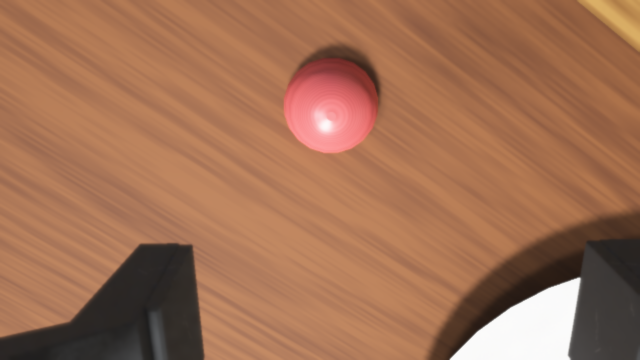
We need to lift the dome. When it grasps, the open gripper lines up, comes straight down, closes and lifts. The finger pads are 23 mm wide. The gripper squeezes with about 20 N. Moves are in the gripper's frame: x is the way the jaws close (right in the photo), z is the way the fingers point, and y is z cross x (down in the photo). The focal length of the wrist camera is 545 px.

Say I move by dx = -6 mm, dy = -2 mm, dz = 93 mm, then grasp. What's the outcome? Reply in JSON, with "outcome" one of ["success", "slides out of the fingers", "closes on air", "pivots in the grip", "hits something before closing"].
{"outcome": "closes on air"}

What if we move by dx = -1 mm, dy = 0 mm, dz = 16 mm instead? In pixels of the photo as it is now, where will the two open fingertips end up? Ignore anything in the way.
(214, 257) and (537, 254)

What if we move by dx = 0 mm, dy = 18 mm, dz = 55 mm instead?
(248, 248) and (480, 246)
